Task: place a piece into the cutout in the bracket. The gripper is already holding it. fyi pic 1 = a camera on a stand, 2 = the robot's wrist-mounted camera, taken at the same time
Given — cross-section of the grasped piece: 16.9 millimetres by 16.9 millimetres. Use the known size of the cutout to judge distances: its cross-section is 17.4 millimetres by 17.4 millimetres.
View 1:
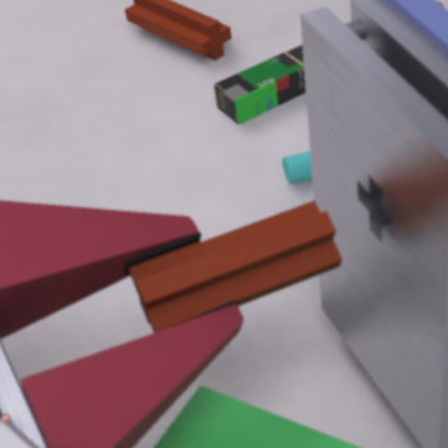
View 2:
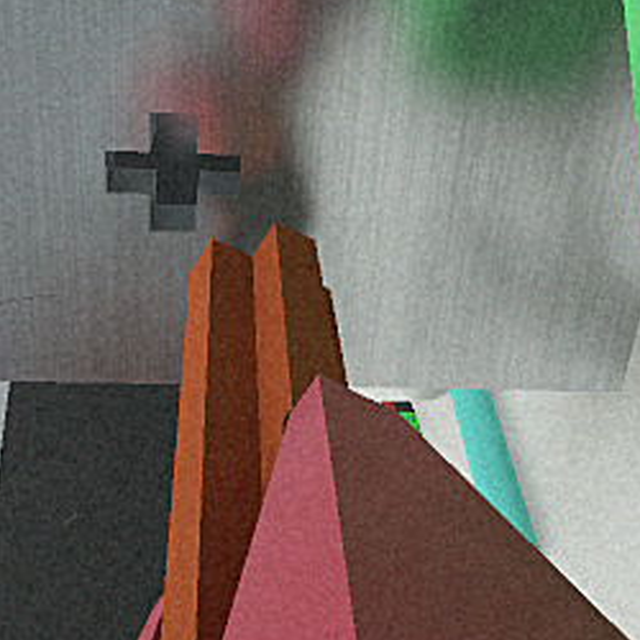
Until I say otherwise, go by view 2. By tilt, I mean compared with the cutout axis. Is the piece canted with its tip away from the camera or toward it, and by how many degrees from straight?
Tip toward the camera, 3°

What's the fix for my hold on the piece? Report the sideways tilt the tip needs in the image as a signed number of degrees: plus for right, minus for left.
2°

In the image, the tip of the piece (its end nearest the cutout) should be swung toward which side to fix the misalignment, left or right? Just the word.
right

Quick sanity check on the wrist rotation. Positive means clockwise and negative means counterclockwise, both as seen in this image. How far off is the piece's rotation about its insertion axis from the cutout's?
27°

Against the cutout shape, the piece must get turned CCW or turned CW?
CCW

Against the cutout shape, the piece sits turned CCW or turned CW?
CW

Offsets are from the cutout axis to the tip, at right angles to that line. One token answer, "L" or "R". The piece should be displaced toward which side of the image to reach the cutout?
L

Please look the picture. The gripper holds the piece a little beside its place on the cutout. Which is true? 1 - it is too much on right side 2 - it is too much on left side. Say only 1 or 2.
1

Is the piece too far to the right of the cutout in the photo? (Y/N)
Y

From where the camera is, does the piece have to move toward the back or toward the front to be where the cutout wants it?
front

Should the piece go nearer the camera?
Yes

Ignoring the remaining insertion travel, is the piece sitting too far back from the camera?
Yes.
